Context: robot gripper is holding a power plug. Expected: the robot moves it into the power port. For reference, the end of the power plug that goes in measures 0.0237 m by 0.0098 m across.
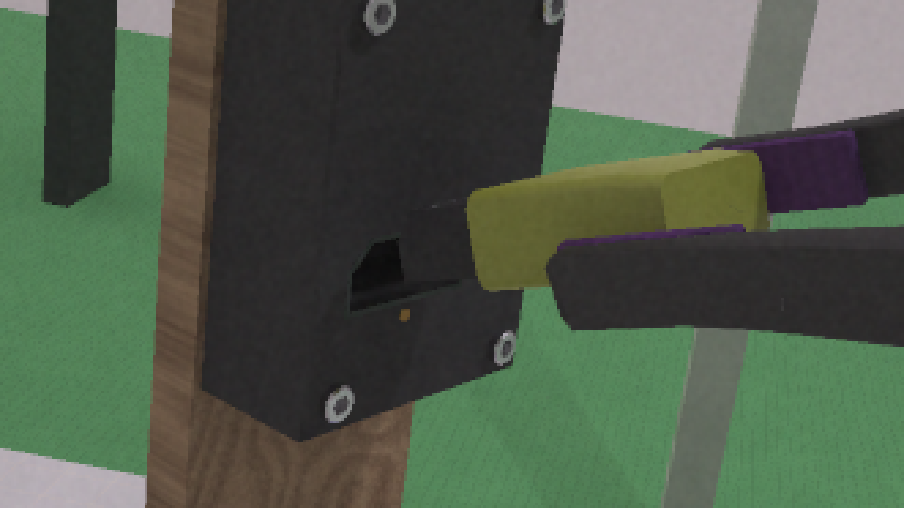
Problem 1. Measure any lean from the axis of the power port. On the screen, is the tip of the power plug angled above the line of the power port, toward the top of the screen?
No

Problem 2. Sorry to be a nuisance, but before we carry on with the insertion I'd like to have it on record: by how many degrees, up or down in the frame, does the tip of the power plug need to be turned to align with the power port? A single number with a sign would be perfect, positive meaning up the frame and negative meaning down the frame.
+20°

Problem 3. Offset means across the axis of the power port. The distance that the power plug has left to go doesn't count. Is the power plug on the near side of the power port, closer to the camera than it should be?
Yes

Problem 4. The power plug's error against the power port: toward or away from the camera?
Toward

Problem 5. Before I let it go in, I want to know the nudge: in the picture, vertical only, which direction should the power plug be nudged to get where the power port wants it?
Down

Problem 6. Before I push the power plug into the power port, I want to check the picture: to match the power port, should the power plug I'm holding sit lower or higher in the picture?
lower

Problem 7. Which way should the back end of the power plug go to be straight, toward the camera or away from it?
Away from the camera, by 8°.

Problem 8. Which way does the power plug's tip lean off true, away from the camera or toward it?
Away

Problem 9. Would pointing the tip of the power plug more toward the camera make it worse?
No
